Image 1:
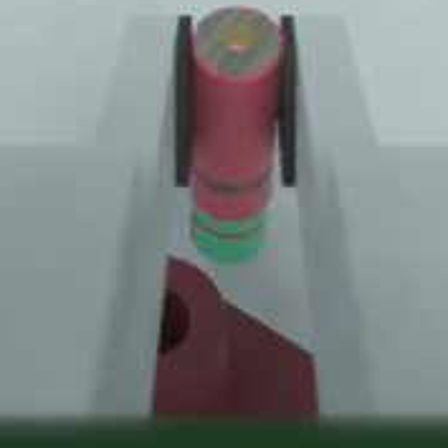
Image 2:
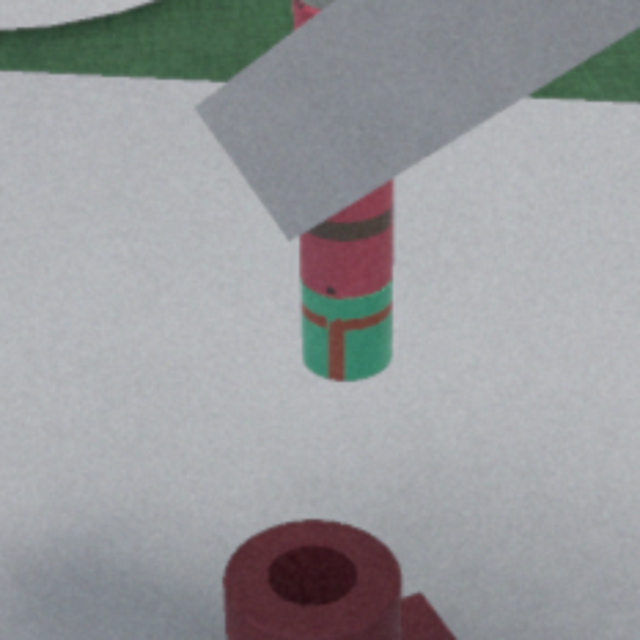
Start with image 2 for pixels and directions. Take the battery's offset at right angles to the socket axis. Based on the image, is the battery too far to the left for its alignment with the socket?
No

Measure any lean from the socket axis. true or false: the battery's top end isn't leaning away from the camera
false

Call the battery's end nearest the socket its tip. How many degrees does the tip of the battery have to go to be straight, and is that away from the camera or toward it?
2°, away from the camera

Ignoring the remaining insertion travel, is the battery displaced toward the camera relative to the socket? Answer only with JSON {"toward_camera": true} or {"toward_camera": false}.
{"toward_camera": false}

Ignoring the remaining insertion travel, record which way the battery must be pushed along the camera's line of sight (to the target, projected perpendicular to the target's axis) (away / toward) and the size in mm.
Toward, 10.6 mm

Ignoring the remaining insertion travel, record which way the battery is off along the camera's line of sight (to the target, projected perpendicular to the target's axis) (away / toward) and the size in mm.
Away, 10.6 mm
